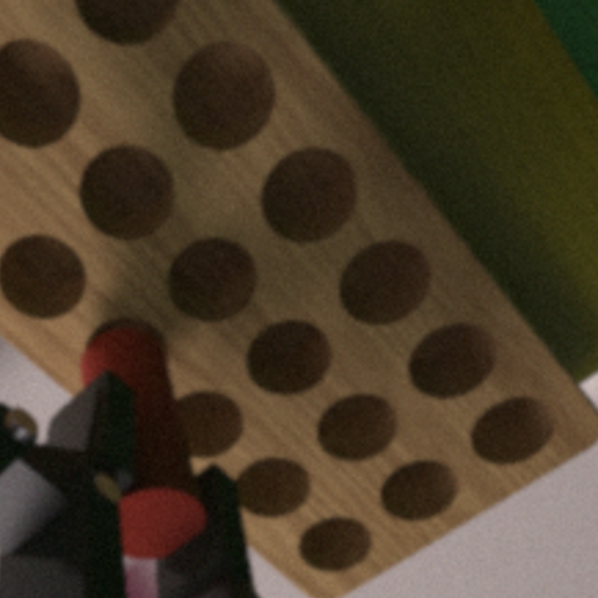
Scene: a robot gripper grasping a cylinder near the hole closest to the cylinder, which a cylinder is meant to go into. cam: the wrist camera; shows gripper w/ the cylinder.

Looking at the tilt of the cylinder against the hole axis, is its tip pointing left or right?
left
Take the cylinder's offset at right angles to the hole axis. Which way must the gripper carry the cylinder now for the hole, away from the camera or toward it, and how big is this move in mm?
Away from the camera, 2 mm.
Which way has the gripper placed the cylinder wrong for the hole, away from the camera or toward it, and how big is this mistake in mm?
Toward the camera, 2 mm.
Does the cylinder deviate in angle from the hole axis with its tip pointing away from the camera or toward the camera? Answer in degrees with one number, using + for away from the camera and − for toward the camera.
-9
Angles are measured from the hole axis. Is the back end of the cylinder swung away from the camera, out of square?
Yes
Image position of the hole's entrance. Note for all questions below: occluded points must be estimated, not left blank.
(126, 355)
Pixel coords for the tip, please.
(123, 363)
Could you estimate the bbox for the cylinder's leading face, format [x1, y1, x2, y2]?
[80, 328, 165, 396]
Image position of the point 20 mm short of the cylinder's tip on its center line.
(134, 425)
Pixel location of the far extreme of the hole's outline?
(123, 392)
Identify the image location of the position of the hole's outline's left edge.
(84, 351)
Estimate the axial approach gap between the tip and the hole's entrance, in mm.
8 mm
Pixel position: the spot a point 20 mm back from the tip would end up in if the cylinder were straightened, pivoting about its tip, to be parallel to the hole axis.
(118, 412)
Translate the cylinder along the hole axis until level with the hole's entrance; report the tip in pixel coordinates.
(124, 346)
